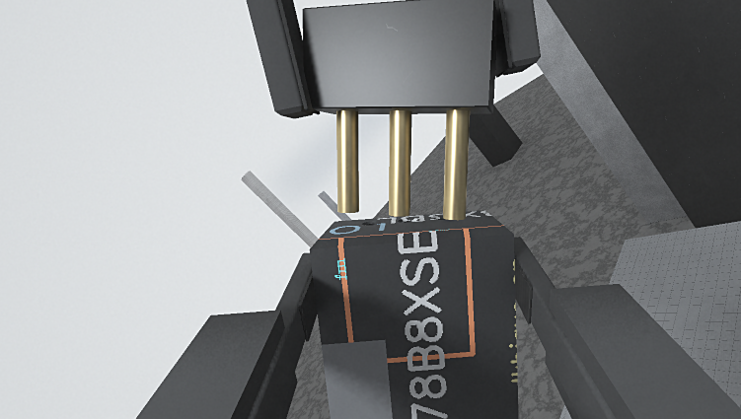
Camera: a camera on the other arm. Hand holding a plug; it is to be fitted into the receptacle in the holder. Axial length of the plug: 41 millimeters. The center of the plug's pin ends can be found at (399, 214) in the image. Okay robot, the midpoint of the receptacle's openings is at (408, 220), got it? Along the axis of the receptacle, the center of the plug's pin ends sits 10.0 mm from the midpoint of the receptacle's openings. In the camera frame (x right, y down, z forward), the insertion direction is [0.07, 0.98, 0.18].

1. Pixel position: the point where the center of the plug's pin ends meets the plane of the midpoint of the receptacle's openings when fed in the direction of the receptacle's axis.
(402, 259)

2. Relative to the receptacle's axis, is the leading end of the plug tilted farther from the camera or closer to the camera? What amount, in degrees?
1° closer

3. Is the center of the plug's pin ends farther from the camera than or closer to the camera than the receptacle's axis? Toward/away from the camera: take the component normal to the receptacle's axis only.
closer

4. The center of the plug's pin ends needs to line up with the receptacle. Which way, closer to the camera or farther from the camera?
farther

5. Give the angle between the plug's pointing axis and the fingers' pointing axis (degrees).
13

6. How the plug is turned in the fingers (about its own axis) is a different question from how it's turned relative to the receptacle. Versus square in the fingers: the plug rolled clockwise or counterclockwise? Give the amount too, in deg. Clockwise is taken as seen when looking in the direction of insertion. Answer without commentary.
16° clockwise

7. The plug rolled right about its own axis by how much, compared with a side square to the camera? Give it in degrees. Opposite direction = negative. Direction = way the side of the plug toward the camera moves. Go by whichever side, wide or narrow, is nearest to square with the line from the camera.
-17

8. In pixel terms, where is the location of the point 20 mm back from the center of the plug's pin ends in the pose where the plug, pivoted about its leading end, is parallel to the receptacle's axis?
(391, 120)

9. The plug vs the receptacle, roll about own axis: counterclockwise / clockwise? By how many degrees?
16° clockwise

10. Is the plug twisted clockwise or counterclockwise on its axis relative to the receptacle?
clockwise

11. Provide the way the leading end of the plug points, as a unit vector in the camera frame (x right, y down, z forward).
[-0.02, 0.99, 0.17]

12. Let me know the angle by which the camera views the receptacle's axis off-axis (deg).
79

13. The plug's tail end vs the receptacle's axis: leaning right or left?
right
